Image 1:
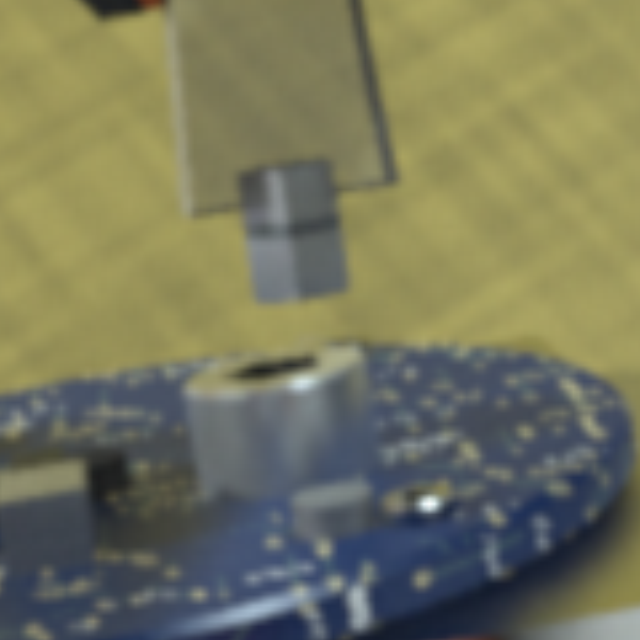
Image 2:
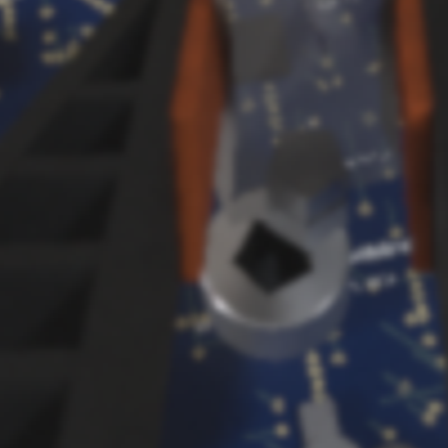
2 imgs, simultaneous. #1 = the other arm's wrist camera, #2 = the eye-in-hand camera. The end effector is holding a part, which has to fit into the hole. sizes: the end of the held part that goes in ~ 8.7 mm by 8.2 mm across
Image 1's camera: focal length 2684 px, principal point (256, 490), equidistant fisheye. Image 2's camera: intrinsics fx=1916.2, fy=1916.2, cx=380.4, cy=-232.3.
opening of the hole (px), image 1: (273, 368)
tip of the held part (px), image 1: (304, 295)
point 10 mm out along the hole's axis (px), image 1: (253, 259)
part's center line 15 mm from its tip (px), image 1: (280, 129)
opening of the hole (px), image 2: (274, 254)
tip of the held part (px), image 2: (306, 214)
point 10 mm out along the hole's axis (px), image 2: (271, 216)
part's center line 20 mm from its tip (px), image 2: (307, 121)
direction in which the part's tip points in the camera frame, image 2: [-0.04, 0.65, 0.76]
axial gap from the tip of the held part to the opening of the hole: 6 mm
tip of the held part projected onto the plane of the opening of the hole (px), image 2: (307, 236)
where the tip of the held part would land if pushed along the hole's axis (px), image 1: (315, 357)
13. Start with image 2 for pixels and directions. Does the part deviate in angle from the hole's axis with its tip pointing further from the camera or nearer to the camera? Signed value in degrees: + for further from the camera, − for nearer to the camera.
-3
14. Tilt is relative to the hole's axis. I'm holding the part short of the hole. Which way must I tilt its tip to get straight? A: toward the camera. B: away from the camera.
B
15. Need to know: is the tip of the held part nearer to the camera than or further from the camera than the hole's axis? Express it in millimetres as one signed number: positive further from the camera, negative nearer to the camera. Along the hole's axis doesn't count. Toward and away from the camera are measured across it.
2
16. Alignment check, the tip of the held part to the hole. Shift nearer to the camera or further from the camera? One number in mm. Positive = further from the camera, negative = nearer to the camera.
-2
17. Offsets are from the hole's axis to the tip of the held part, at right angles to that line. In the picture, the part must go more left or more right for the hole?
More left
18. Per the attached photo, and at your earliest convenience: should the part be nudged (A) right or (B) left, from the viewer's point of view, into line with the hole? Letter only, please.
B
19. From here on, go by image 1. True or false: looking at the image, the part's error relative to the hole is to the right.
True
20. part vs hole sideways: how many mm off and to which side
4 mm, right
